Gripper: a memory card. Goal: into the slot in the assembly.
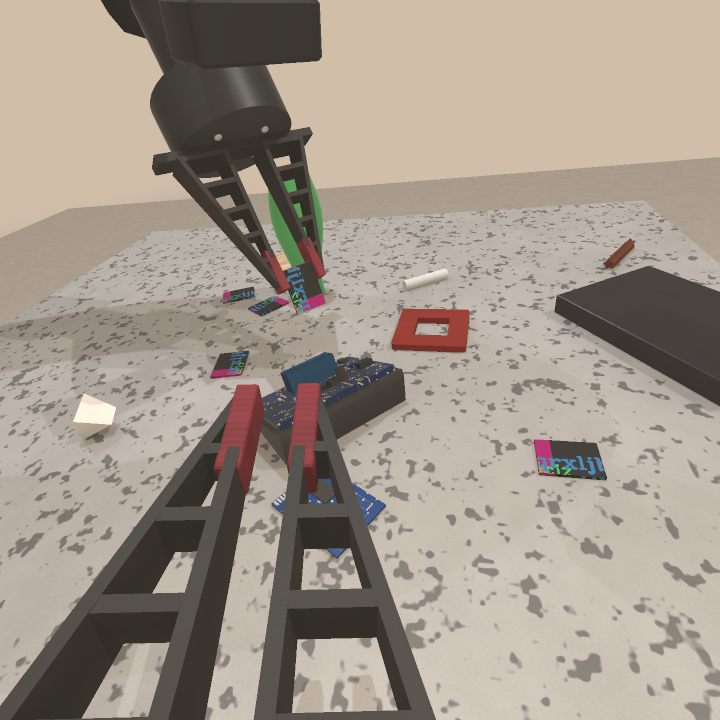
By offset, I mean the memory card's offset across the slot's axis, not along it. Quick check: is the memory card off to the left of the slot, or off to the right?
It's off to the right.
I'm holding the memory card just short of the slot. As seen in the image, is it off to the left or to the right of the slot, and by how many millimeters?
To the right, 16.6 mm
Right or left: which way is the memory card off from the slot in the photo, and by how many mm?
Right, 16.6 mm
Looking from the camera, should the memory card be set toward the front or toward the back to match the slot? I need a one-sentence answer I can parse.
It should be set toward the front.
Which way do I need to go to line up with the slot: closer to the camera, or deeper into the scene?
Closer to the camera.
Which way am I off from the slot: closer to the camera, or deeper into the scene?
Deeper into the scene.
